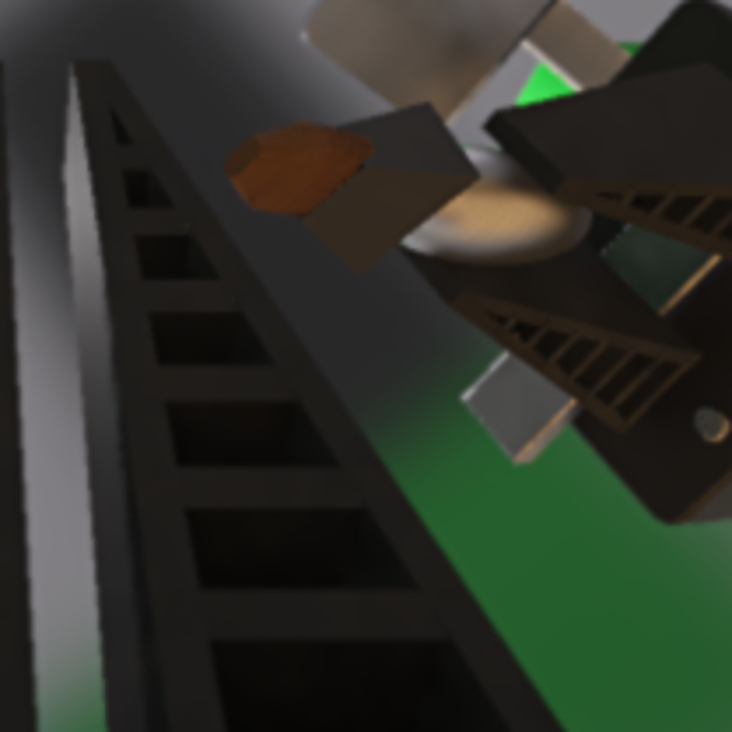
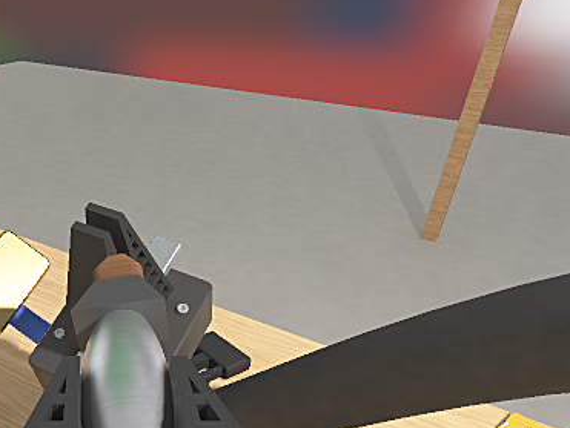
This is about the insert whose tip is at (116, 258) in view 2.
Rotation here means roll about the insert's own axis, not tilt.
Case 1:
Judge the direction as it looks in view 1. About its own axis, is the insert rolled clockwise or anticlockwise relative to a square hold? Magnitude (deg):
10.1° clockwise

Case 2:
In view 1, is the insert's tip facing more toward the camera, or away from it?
toward

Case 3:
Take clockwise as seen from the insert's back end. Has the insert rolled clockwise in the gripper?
no
